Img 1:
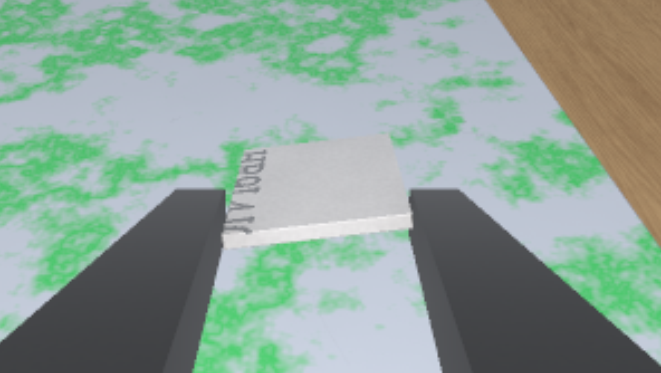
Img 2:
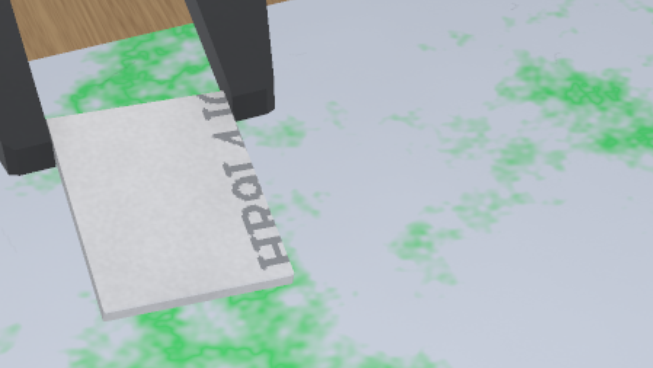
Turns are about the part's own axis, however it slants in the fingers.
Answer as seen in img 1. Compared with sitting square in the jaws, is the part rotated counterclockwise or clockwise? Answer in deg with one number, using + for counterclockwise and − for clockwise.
+7
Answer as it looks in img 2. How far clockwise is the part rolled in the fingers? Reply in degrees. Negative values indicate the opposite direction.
+7
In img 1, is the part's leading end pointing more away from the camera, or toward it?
Away
